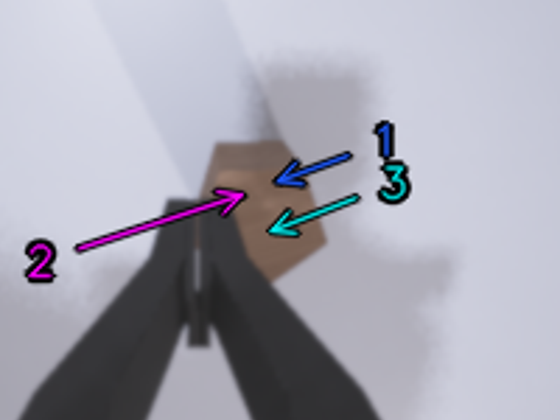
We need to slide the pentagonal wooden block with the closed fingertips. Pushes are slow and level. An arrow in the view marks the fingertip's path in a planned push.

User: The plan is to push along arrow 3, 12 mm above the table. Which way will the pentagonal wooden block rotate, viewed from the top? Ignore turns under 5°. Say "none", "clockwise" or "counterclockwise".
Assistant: clockwise
